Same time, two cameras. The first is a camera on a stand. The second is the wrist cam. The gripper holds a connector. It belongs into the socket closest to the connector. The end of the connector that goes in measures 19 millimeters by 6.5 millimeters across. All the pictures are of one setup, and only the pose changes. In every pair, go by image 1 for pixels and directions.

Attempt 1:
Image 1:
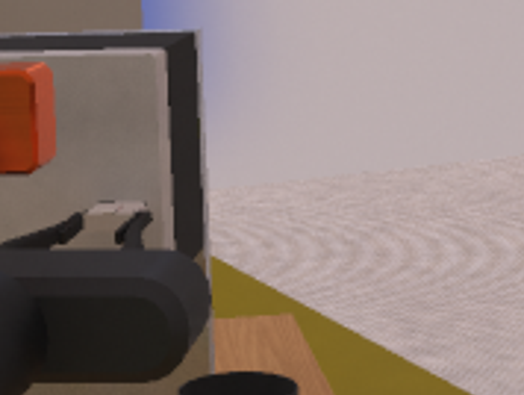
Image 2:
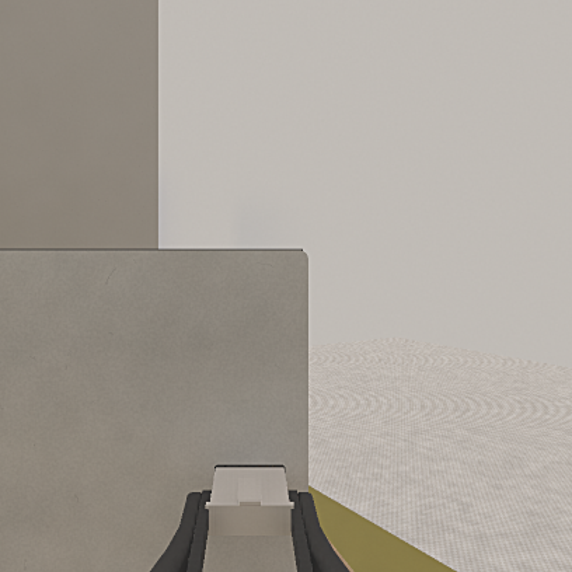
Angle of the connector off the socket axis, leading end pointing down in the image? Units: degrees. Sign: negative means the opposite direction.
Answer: 0
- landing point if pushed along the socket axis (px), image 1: [122, 210]

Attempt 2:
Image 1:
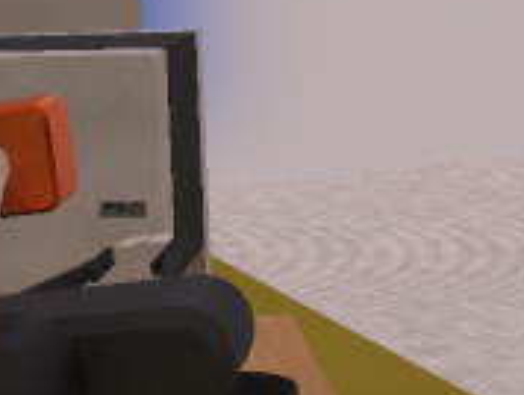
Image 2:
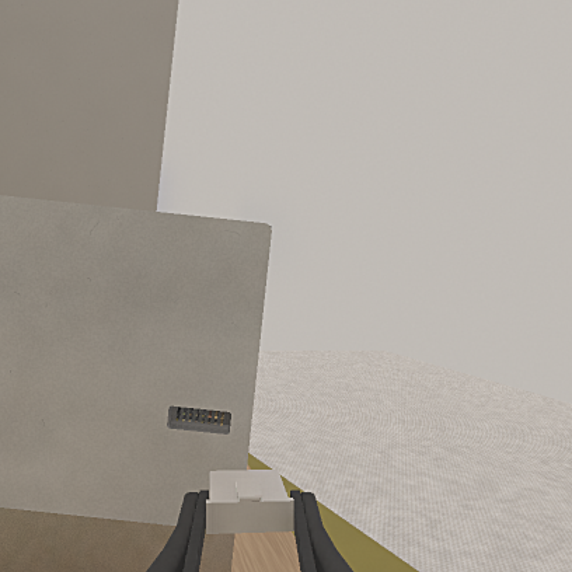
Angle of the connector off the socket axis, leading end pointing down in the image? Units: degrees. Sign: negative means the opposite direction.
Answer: 4
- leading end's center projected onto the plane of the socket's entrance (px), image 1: [160, 233]

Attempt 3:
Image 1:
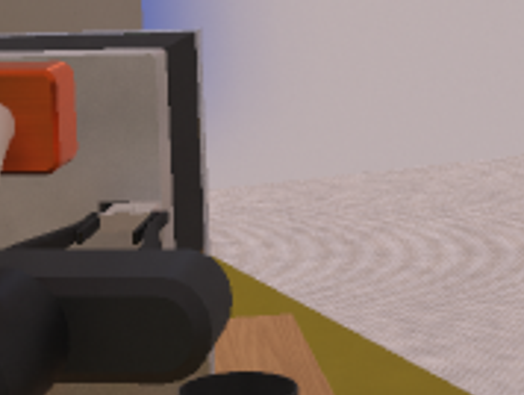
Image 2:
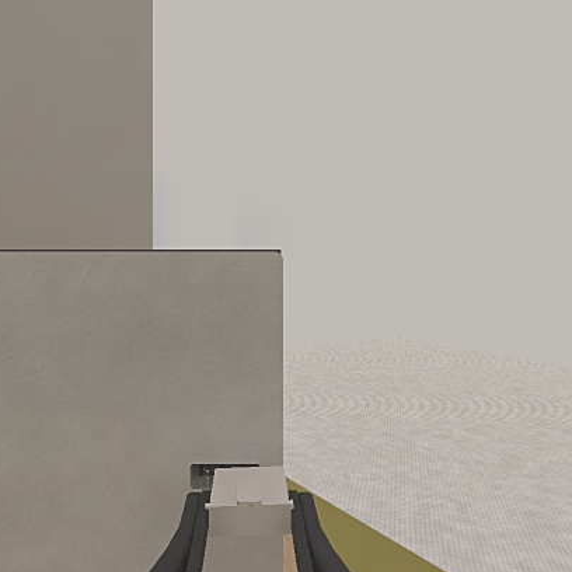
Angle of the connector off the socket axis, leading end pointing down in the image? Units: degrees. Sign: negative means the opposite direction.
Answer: 0
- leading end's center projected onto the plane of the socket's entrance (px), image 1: [139, 209]

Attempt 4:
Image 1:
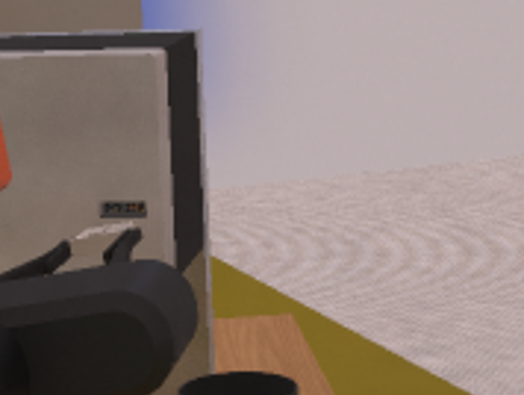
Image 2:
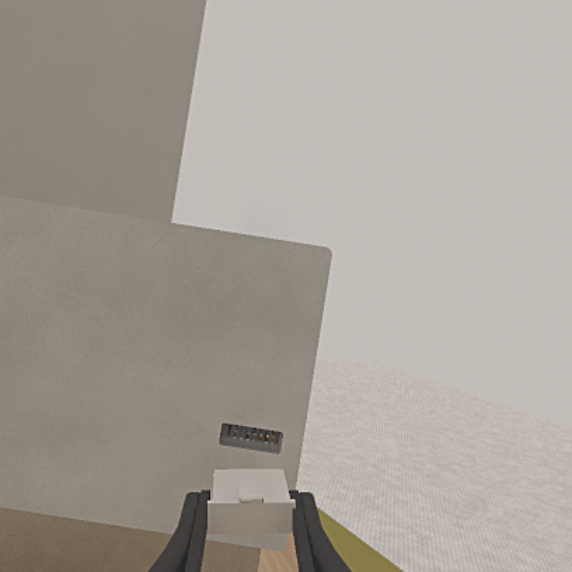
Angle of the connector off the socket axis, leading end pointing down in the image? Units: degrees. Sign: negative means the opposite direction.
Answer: 2
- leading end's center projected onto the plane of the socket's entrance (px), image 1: [123, 221]

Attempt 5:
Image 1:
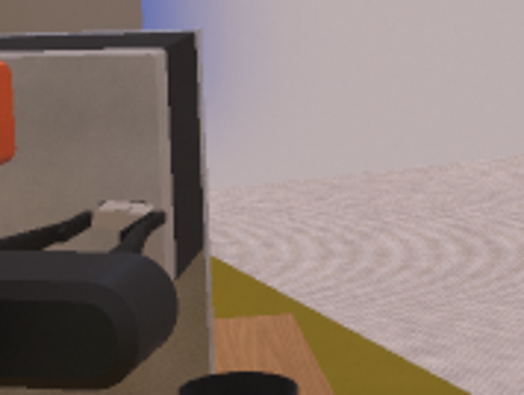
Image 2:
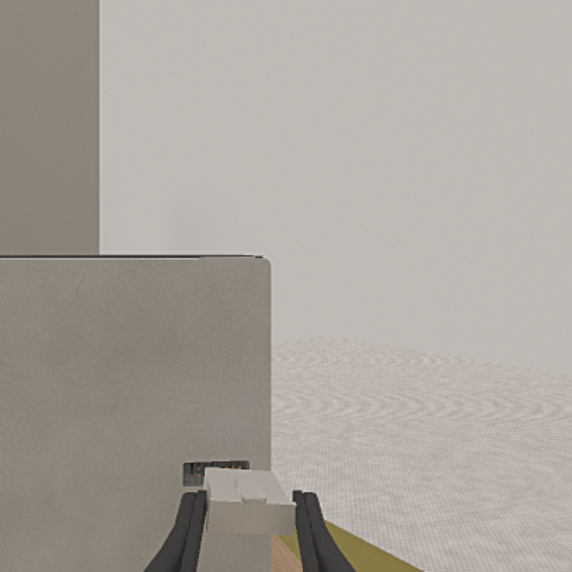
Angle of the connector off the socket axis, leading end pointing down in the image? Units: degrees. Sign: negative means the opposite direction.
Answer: 2
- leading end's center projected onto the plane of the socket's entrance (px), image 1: [135, 205]
